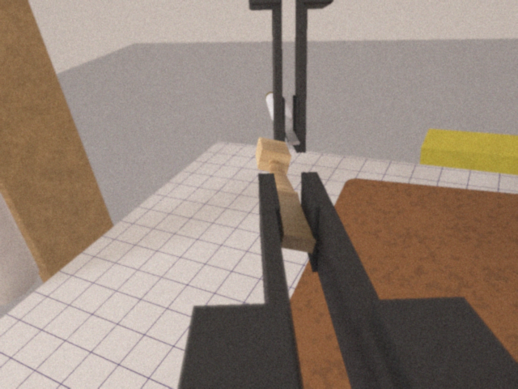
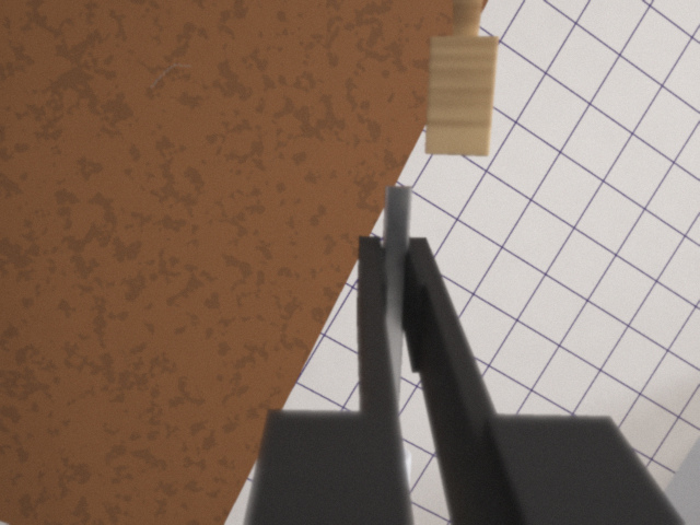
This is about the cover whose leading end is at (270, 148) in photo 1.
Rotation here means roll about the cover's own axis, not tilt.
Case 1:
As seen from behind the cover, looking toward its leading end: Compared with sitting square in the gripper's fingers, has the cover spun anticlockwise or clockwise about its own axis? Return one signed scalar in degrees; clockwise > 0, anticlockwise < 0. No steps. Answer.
14
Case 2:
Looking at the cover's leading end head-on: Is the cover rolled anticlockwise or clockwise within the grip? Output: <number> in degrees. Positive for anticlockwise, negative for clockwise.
14
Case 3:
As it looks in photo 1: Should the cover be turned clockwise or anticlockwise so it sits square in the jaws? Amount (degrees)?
Anticlockwise, 14 degrees
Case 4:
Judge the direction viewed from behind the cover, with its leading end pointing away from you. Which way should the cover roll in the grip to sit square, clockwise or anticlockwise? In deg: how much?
Anticlockwise, 14 degrees
